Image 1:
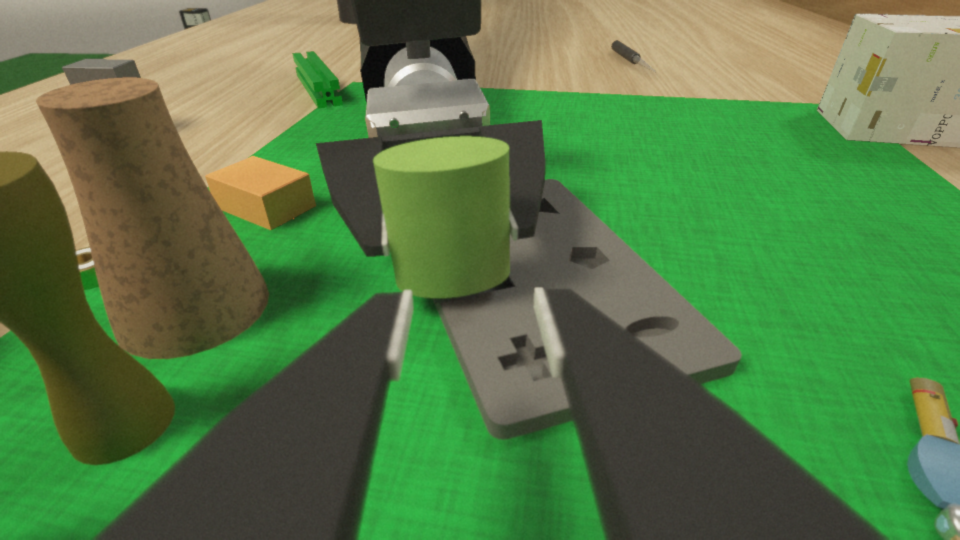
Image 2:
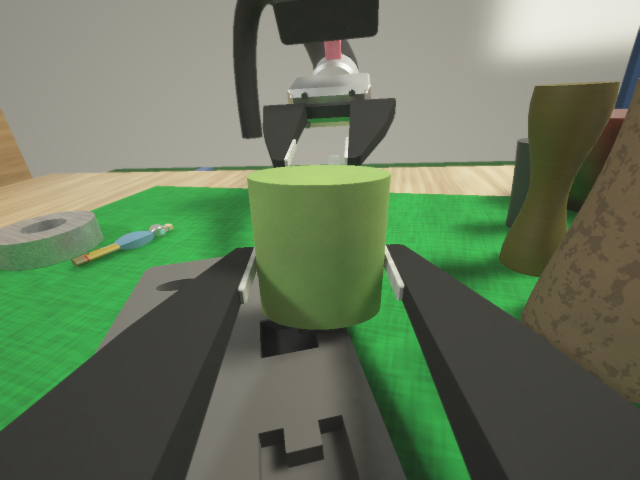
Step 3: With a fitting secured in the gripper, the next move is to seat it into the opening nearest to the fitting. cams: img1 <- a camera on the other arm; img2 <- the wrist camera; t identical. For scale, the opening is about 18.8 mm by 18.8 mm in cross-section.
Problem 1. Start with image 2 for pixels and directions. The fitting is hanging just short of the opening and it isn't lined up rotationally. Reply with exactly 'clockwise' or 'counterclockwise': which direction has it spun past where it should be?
clockwise
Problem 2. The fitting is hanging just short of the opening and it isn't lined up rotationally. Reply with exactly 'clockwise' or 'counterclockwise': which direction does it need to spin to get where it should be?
counterclockwise
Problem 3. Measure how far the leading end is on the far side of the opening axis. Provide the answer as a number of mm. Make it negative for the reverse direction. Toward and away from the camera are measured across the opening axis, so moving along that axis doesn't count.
4.8
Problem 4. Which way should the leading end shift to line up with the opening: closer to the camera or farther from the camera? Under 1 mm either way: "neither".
Closer
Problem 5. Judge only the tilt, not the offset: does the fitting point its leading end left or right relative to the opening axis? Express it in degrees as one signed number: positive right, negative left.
-2.8
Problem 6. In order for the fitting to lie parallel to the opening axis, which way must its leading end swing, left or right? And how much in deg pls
Right, 2.8°
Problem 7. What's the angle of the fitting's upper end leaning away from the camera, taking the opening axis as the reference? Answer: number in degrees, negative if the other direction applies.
0.1
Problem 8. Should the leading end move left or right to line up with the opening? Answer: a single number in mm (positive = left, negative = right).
13.0
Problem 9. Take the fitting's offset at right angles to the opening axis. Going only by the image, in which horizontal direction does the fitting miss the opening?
Rightward
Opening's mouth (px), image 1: (483, 277)
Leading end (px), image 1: (454, 287)
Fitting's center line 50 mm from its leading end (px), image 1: (443, 168)
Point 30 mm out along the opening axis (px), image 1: (484, 211)
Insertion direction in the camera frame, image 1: [0.01, 0.80, 0.60]
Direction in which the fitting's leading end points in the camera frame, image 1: [0.05, 0.79, 0.61]
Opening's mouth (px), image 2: (287, 333)
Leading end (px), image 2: (321, 318)
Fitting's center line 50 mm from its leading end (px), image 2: (319, 190)
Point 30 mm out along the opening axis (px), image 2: (277, 260)
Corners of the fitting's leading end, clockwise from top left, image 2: (301, 306), (340, 305), (343, 332), (299, 333)
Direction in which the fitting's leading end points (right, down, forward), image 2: [0.02, 0.91, 0.42]
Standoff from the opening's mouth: 0.6 mm
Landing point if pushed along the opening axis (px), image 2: (321, 320)
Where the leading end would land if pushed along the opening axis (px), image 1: (454, 289)
